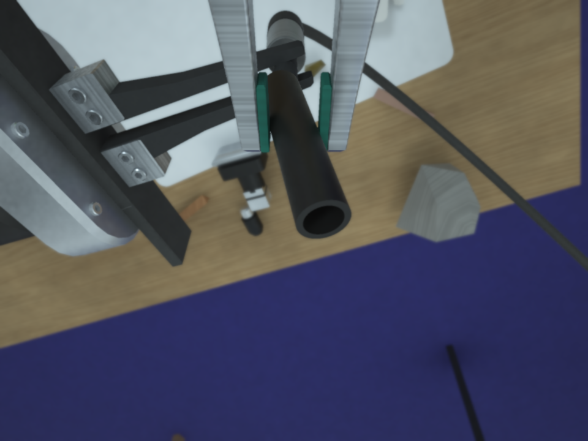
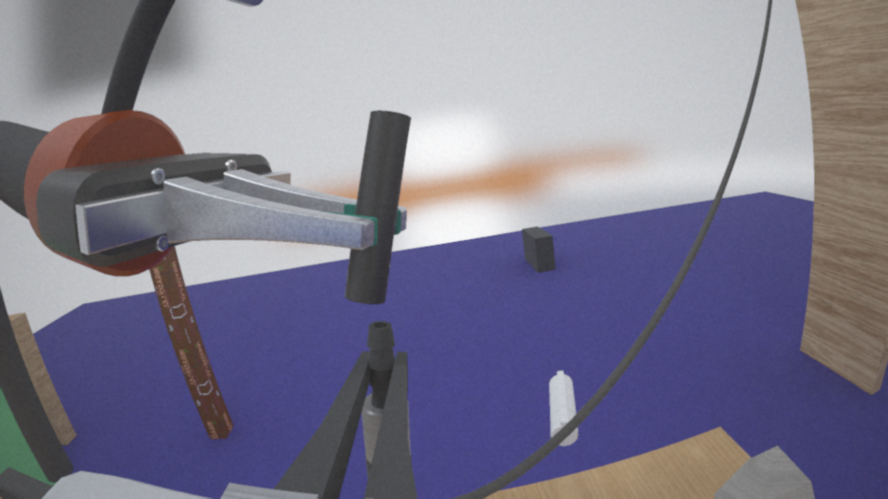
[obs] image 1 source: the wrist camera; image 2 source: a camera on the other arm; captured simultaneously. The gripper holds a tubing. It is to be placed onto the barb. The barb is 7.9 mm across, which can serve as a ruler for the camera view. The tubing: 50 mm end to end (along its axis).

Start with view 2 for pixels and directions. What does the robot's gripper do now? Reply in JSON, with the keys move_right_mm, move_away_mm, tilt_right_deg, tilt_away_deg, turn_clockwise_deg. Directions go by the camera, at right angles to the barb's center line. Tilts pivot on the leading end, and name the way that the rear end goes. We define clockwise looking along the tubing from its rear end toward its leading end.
{"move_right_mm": 3.7, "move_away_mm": -0.3, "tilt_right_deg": -9, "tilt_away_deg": -7, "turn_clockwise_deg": 0}
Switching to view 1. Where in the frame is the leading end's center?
(279, 88)
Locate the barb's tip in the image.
(285, 89)
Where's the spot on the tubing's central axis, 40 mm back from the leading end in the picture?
(312, 186)
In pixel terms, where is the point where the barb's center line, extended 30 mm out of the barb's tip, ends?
(285, 143)
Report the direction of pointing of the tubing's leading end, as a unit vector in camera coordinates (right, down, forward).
[-0.19, -0.74, 0.65]
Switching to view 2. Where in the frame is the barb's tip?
(380, 325)
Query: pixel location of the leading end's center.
(365, 299)
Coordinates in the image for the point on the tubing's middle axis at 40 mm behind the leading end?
(385, 150)
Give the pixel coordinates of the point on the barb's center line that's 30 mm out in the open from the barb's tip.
(376, 215)
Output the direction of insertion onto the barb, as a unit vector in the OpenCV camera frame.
[0.00, 0.98, 0.22]
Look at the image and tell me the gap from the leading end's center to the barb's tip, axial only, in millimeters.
7 mm
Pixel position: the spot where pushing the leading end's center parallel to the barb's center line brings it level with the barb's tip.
(366, 325)
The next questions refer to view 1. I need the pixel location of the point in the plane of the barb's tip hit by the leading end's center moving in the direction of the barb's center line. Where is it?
(280, 77)
